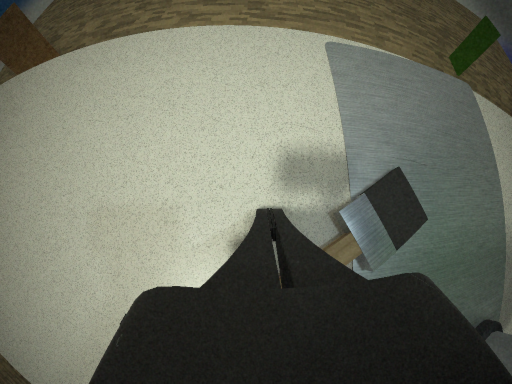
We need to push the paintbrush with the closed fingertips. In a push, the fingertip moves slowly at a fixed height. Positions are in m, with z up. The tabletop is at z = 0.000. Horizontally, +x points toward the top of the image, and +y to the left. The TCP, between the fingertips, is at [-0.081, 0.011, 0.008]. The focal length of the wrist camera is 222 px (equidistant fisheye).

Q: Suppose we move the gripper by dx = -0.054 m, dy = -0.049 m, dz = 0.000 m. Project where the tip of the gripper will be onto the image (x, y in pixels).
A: [335, 285]

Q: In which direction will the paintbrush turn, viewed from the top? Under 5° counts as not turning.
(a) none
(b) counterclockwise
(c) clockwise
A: b
